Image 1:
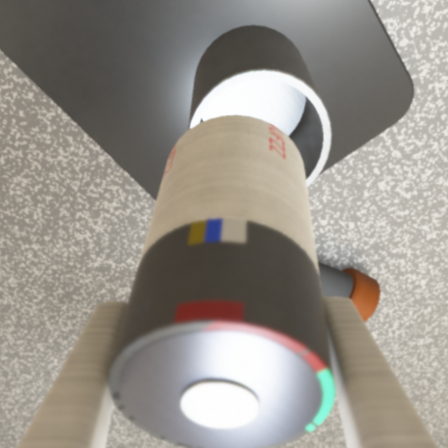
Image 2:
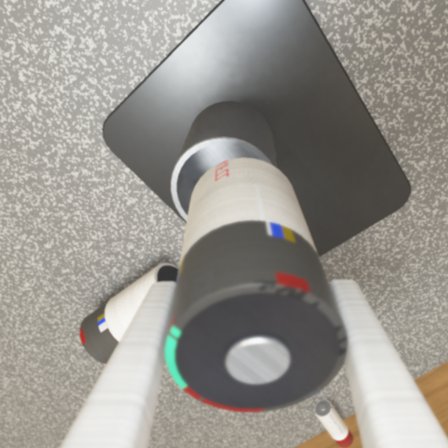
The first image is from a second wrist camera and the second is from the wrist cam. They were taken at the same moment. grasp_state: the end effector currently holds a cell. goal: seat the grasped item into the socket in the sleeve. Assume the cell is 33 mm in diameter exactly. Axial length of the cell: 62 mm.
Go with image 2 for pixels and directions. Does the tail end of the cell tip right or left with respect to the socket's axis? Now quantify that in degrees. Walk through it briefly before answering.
Leading end at (243, 209)
50 mm back along its center line: (253, 317)
If it were straight, that would be at (239, 325)
The difference has a component of 13.4 px right
At about 4.86 px/mm, that's 13.4 / 4.86 = 2.8 mm
Its tail end leans asin(2.8 / 50) = 3° that way, so its leading end points left
Answer: Right, 3°

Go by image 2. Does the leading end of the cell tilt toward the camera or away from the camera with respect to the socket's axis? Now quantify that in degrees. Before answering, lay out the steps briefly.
If it were straight, the cell would be seen about 28° from end-on
It's seen about 26° from end-on
Its tail end leans 28 - 26 = 2° toward the camera, so its leading end points away from the camera
Answer: Away, 2°

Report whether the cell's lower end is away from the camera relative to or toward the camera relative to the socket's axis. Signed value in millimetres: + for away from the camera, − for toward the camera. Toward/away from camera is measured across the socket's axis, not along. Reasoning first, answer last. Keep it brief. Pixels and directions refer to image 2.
Image 2: leading end at (243, 209), socket at (225, 192)
Image 1: leading end at (234, 181), socket at (259, 146)
Let g be the gap along the axis, d the offset away from image 2's camera, and s the offset to the right in image 2
s ≈ 6.5 mm
In image 2 it looks 4.5 mm out along the axis: 0.44 g + 0.9 d - 0.05 s = 4.5
In image 1 it looks 6.9 mm out along the axis: 0.41 g - 0.87 d - 0.26 s = 6.9
Solving: g = 15.9 mm, d = -2.4 mm
Answer: -2.4
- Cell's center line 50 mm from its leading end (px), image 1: (224, 341)
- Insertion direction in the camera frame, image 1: [0.00, -0.66, 0.75]
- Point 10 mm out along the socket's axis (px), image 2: (223, 206)
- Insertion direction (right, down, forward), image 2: [0.00, -0.62, 0.79]
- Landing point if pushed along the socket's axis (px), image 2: (244, 187)
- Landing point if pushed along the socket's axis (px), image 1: (233, 152)

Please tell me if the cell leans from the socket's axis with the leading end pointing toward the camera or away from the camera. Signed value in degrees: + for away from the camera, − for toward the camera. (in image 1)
-2

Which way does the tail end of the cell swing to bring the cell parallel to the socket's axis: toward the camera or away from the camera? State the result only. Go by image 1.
Toward
